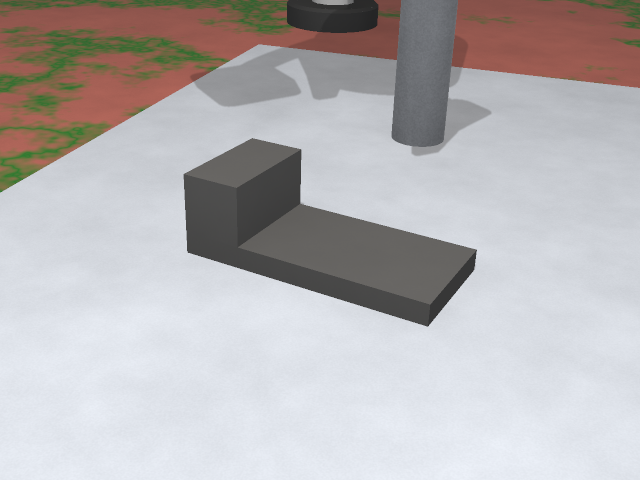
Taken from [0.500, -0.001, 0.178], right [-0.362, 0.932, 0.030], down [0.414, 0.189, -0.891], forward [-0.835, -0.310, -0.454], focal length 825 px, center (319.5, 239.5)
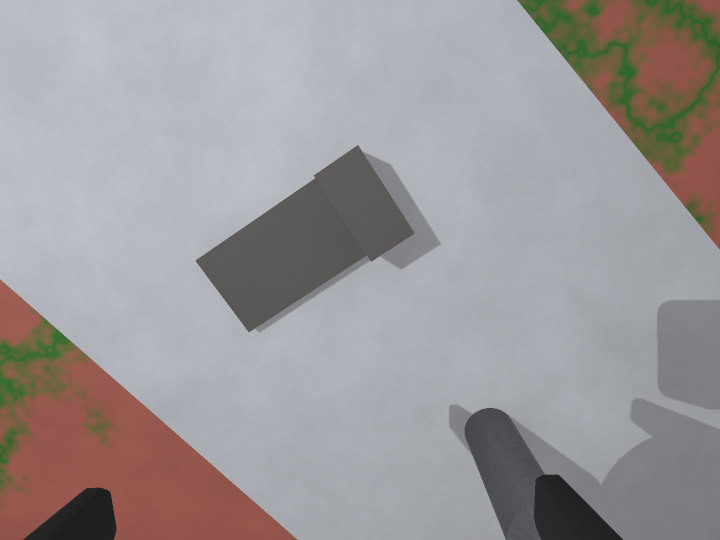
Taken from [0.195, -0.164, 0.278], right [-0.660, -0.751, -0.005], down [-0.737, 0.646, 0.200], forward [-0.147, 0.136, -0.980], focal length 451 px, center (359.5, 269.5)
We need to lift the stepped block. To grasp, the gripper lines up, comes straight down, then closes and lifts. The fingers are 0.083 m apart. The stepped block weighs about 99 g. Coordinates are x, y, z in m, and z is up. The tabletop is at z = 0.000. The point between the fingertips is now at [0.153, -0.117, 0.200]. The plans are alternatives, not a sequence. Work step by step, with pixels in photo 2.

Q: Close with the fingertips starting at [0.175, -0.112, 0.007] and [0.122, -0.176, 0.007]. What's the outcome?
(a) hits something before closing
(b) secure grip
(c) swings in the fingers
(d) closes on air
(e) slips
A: Open fingertips: [320, 261] and [456, 256]
Their height above the table: 0.007 m
Way in: a finger hits the stepped block at [318, 254].
Answer: a

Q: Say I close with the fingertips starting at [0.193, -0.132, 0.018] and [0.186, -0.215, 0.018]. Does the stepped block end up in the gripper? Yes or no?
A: Open fingertips: [323, 219] and [441, 128]
Their height above the table: 0.018 m
Way in: clear.
The fingers overlap it by 0.021 m from their tips.
Width at the pads: 0.027 m
Once gripped, the pads press on it head-on.
Weight: about 99 g
Center of mass: [325, 228], 0.029 m horizontally from the middle of where it's gripped
The pads can hold that.
Answer: Yes

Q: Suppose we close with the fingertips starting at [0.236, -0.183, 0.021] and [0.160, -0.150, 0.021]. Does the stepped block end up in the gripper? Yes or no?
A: Open fingertips: [338, 97] and [384, 242]
Their height above the table: 0.021 m
Way in: a finger hits the stepped block at [377, 251].
Answer: No

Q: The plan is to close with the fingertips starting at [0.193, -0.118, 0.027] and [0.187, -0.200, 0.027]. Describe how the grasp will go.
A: Open fingertips: [302, 237] and [423, 144]
Their height above the table: 0.027 m
Way in: clear.
The fingers overlap it by 0.011 m from their tips.
Width at the pads: 0.027 m
Once gripped, the pads press on it head-on.
Weight: about 99 g
Center of mass: [325, 228], 0.028 m horizontally from the middle of where it's gripped
The pads can hold that.
Answer: It's held firmly, and lifts cleanly.

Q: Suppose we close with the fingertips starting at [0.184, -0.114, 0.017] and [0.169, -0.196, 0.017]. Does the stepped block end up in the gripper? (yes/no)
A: Open fingertips: [311, 250] and [435, 175]
Their height above the table: 0.017 m
Way in: clear.
The fingers overlap it by 0.022 m from their tips.
Width at the pads: 0.027 m
Once gripped, the pads press on it head-on.
Weight: about 99 g
Center of mass: [325, 228], 0.029 m horizontally from the middle of where it's gripped
The pads can hold that.
Answer: yes
